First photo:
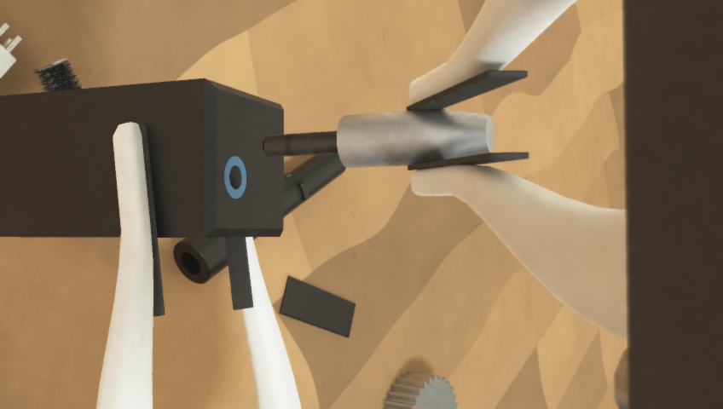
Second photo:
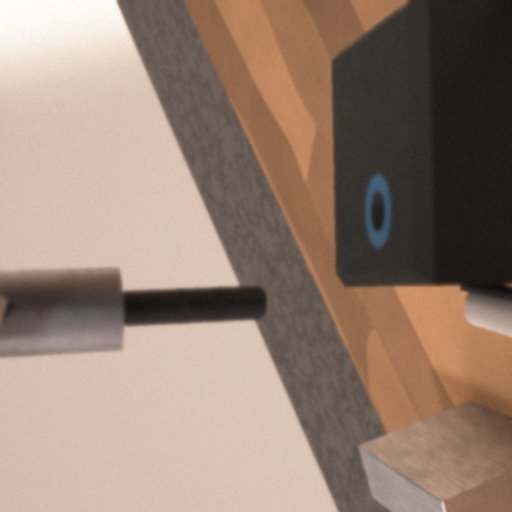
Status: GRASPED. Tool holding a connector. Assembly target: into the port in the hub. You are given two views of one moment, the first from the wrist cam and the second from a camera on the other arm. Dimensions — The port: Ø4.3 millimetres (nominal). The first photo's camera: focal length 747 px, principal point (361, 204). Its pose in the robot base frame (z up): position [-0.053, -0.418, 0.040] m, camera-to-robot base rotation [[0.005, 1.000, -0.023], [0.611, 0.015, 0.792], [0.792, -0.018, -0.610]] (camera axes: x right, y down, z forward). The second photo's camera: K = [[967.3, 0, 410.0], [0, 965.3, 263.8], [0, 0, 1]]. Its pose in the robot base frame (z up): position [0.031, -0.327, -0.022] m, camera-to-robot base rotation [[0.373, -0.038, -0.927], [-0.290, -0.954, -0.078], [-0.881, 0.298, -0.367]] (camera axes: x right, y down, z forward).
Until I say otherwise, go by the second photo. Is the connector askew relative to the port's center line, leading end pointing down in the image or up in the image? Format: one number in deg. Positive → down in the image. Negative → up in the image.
-0.8
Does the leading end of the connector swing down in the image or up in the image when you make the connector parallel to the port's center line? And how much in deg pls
0.8° down
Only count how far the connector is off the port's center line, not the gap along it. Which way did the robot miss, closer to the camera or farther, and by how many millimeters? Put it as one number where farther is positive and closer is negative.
+3.8 mm
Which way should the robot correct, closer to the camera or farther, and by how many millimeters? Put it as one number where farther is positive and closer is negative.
-3.8 mm
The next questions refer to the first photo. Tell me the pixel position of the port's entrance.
(235, 177)
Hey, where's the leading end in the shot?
(266, 146)
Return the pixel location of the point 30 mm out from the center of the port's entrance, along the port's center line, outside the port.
(398, 172)
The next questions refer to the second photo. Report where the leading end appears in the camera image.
(264, 302)
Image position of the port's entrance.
(378, 211)
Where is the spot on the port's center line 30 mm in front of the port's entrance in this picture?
(63, 208)
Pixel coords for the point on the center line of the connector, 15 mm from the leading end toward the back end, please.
(109, 309)
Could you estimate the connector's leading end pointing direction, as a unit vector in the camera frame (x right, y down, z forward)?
[0.93, -0.03, 0.37]
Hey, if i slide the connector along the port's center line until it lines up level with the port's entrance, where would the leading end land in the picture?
(366, 299)
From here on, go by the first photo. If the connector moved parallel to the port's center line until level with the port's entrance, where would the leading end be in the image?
(207, 149)
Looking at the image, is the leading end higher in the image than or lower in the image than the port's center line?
Higher
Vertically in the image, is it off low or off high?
High
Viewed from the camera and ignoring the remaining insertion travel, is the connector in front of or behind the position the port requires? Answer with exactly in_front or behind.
in_front
